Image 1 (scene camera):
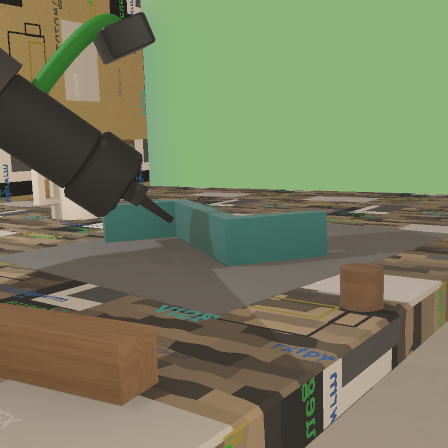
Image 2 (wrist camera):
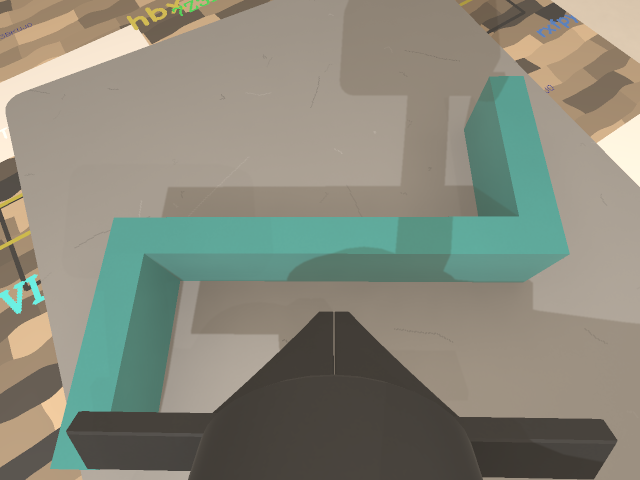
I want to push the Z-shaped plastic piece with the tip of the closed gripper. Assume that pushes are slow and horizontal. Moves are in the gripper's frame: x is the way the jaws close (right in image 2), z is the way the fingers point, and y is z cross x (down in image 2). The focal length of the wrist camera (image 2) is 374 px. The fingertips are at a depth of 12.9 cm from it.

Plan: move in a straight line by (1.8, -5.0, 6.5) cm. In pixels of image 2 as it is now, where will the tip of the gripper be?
(375, 125)

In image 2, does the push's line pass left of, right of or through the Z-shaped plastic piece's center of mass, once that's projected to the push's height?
Right of it

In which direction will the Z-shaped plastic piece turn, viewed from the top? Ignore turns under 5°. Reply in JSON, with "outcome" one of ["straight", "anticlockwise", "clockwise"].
{"outcome": "anticlockwise"}

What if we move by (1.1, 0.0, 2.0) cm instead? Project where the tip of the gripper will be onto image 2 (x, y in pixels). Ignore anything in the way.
(362, 282)
